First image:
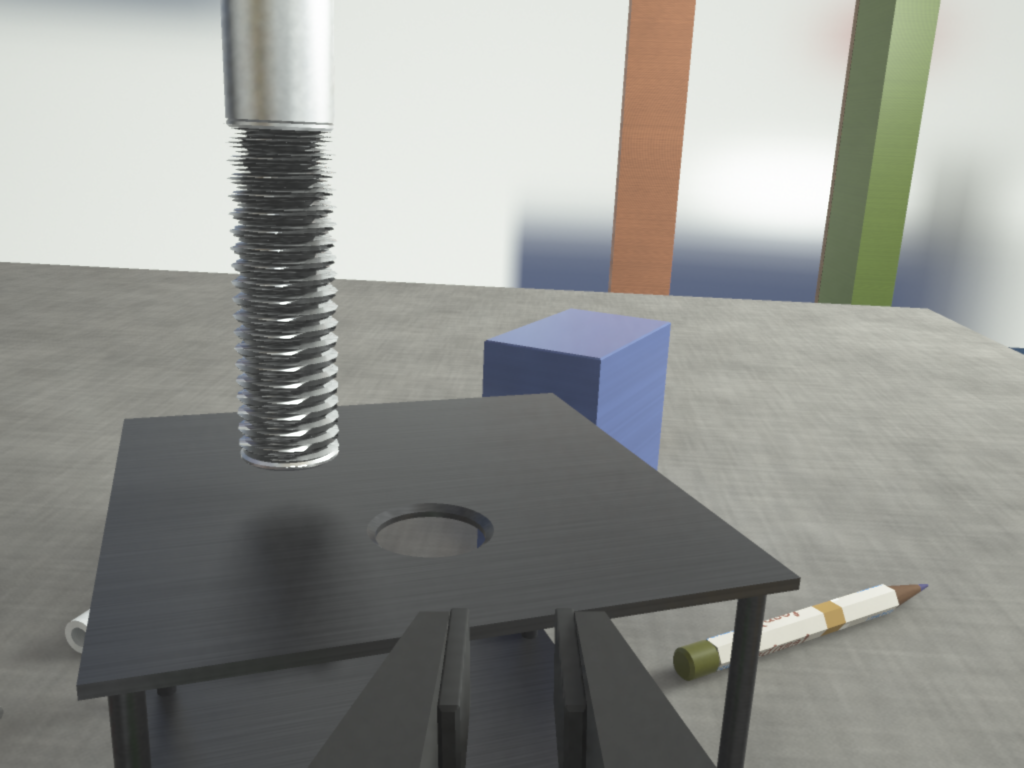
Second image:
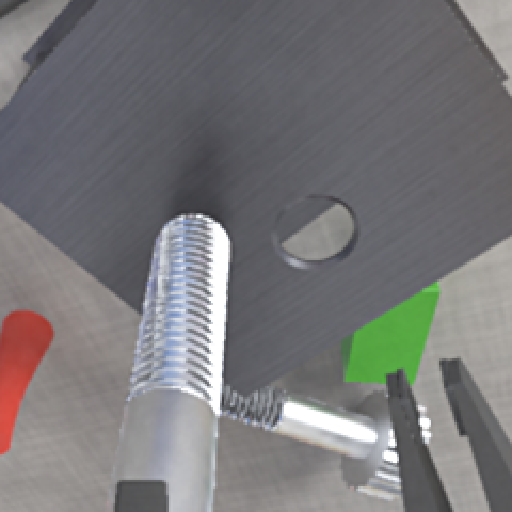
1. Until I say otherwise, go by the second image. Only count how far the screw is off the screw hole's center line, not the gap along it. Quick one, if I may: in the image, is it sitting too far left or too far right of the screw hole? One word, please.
left
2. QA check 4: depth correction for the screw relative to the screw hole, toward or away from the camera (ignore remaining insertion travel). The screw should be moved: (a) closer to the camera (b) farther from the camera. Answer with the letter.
b
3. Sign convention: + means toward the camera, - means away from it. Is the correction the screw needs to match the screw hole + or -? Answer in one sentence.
The correction is -.
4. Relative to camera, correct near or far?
Far
